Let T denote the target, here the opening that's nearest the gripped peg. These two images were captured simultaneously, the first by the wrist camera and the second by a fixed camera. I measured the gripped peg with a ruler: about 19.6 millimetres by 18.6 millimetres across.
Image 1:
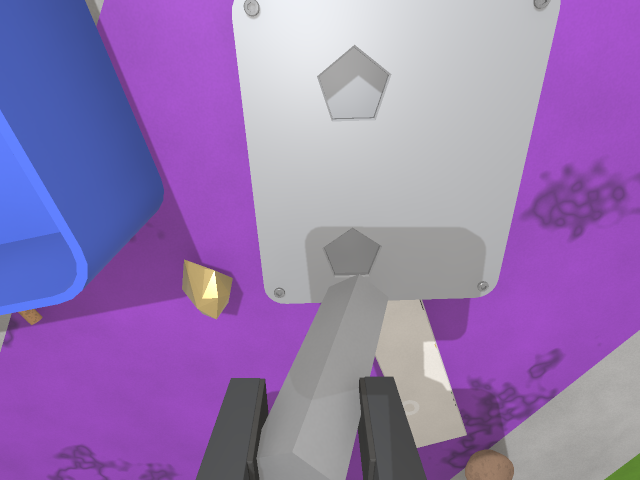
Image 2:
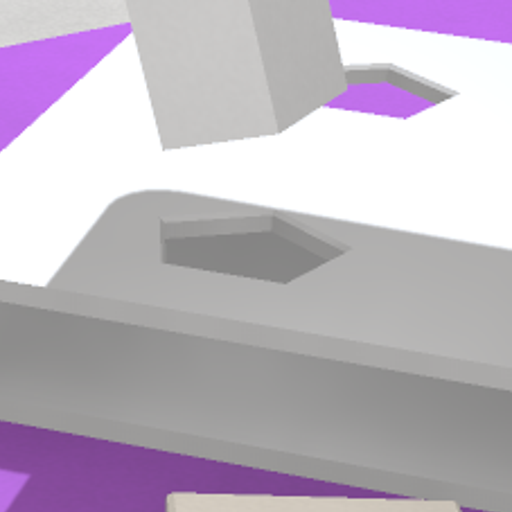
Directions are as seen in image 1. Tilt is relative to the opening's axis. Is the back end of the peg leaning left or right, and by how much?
Left, 18°
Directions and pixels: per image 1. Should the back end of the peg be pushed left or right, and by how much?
Right, 18°
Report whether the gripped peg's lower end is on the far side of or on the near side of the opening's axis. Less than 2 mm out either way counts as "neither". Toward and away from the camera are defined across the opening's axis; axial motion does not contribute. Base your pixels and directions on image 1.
far side
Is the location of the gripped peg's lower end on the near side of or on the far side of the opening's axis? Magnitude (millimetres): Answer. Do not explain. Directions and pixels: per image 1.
far side, 7.3 mm
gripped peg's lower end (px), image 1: [357, 299]
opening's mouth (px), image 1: [352, 255]
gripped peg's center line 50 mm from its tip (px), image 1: [310, 437]
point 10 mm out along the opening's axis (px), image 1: [354, 270]
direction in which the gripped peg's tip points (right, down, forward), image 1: [0.28, -0.49, 0.83]
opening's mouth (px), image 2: [246, 243]
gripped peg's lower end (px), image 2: [245, 113]
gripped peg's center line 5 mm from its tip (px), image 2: [234, 65]
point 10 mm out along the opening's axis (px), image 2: [254, 151]
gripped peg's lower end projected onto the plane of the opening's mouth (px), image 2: [233, 268]
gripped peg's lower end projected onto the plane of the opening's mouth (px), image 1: [353, 273]
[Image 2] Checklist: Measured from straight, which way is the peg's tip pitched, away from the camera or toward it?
The tip is pitched 2° toward the camera.
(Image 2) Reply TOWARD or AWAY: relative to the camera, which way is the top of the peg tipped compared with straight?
AWAY
